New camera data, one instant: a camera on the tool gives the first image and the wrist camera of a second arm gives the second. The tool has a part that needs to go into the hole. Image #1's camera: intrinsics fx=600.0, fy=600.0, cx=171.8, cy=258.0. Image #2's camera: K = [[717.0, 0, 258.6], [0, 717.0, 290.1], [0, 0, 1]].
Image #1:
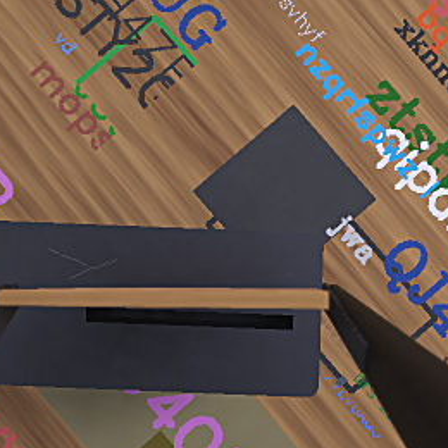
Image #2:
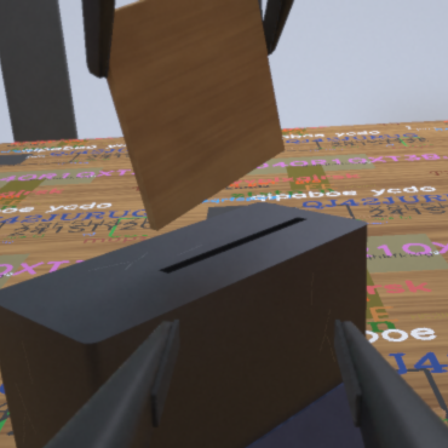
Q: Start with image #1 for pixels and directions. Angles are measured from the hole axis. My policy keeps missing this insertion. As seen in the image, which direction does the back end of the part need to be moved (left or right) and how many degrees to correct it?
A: Right, 11 degrees
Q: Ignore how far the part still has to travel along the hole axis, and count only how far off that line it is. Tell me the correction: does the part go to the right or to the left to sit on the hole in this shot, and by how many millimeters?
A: To the left, 3.1 millimeters
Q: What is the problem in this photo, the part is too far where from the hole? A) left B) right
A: B
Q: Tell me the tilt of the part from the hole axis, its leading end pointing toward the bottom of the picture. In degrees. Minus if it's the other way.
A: 1
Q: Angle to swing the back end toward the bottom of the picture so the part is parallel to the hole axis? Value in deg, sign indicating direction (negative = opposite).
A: 1
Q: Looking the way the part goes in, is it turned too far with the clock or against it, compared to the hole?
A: Against it
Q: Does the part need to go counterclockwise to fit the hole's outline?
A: No
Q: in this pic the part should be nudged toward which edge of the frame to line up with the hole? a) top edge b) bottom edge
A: b
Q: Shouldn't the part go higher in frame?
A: No
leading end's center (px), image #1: (202,293)
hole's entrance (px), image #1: (189,318)
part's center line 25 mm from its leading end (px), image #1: (186,295)
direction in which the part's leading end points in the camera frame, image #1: [0.20, 0.04, 0.98]
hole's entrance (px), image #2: (239,242)
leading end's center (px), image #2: (223,186)
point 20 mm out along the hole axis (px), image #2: (235,179)
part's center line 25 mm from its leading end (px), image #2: (205,109)
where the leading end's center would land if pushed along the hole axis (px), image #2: (226,235)
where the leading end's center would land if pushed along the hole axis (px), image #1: (199,291)
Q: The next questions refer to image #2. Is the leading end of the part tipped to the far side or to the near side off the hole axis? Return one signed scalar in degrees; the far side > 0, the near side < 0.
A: 8
